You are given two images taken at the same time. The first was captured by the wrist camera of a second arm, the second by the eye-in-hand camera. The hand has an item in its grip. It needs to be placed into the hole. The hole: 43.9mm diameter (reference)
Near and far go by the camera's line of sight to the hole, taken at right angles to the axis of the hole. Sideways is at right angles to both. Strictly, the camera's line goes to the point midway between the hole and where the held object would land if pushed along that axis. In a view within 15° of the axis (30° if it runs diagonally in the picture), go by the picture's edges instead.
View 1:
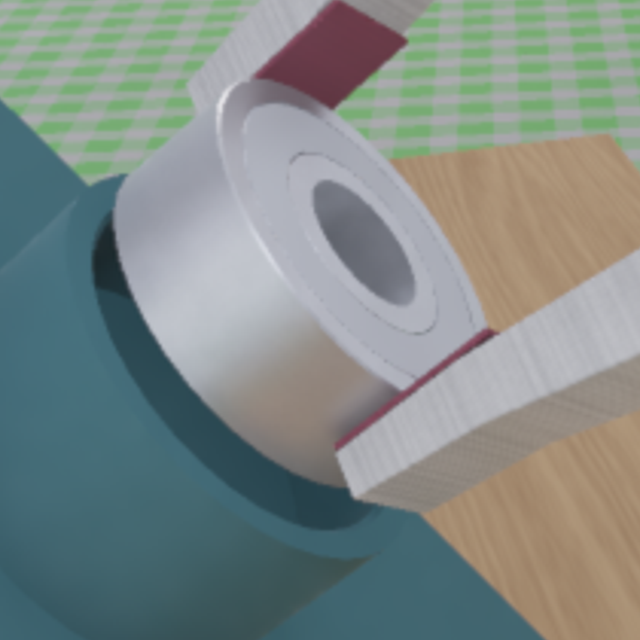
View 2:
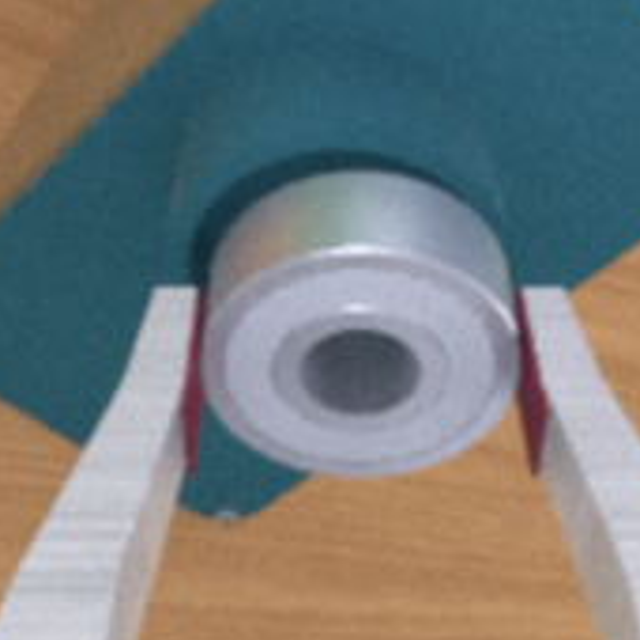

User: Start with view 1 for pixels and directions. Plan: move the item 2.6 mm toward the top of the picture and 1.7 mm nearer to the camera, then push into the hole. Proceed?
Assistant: Not yet. That move goes the wrong way. Shift the item 2.6 mm toward the bottom of the picture and 1.7 mm nearer to the camera. Then slide it straight in.
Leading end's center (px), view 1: [263, 323]
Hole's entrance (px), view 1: [252, 362]
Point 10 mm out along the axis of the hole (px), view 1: [312, 312]
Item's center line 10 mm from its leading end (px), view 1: [326, 273]
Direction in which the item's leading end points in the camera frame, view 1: [-0.76, 0.49, 0.43]
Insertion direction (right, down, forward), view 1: [-0.74, 0.51, 0.44]
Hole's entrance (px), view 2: [337, 275]
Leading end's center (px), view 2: [358, 291]
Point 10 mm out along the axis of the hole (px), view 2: [338, 322]
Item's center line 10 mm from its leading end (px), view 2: [359, 340]
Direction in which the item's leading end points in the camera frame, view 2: [0.02, -0.56, 0.83]
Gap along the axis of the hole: 3.6 mm
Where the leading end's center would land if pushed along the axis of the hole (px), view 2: [357, 274]
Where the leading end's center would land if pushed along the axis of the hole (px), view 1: [242, 340]
